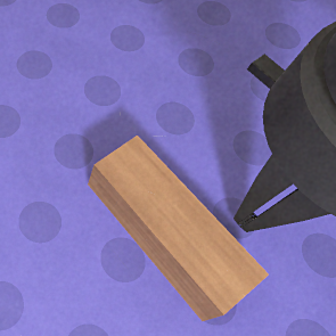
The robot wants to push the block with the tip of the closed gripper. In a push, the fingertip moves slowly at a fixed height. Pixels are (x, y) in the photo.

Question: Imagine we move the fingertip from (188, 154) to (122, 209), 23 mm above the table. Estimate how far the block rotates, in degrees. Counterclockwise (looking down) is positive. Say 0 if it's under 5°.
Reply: 34
